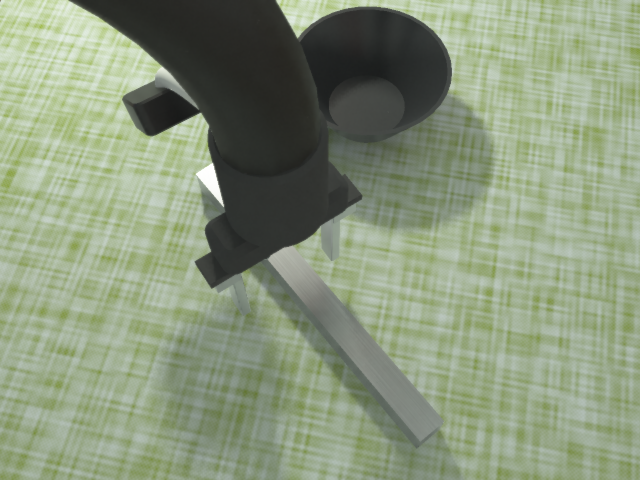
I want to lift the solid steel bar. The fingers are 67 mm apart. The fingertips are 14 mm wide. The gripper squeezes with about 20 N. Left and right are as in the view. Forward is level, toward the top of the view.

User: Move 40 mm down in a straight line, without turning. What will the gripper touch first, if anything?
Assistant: The table
